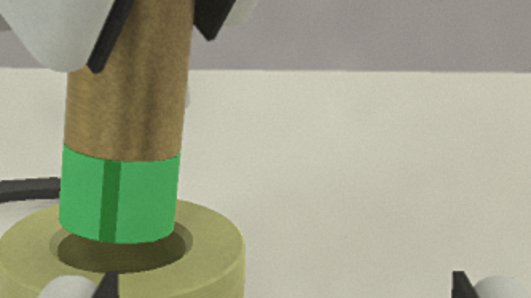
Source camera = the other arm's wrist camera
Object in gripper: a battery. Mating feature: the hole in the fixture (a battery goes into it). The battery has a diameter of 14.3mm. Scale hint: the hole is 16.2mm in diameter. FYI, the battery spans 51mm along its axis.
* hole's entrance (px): (121, 241)
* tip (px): (116, 225)
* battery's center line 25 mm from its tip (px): (131, 26)
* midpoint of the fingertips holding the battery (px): (123, 16)
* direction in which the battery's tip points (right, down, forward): [-0.12, 0.94, 0.32]
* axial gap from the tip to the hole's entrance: 2.4 mm
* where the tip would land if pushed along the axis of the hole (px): (117, 242)
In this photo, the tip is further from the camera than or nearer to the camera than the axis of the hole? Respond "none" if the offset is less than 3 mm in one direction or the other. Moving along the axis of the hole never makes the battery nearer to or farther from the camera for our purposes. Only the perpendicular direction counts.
none
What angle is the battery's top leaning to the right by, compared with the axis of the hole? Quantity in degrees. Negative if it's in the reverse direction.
6.1
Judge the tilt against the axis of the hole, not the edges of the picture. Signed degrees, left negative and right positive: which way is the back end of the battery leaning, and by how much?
+6.1°
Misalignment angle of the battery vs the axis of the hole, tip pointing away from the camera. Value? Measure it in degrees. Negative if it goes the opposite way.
-4.6
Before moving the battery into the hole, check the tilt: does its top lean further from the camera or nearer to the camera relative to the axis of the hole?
further
